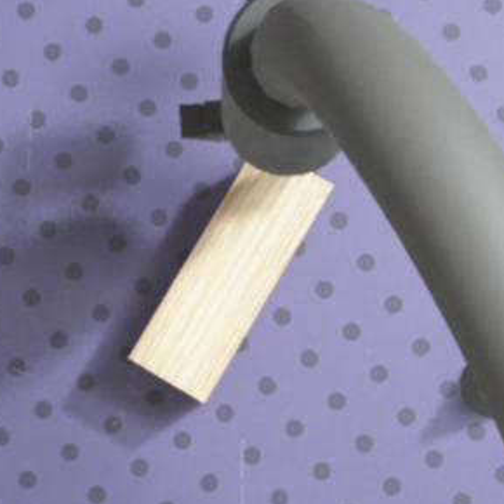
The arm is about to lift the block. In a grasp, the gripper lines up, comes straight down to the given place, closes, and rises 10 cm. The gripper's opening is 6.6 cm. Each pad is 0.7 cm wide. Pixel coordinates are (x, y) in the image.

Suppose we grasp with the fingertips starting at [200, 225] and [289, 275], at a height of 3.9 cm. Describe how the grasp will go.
It's held firmly, and lifts cleanly.
